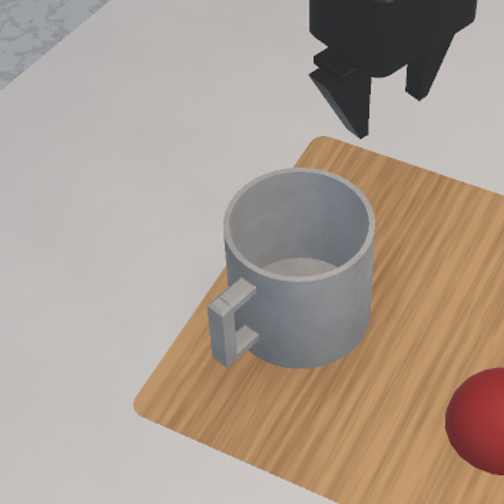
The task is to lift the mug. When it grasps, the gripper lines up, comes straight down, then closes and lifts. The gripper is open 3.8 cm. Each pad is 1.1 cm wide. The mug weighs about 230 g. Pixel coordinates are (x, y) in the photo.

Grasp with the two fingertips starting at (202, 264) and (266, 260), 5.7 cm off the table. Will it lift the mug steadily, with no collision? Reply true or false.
true
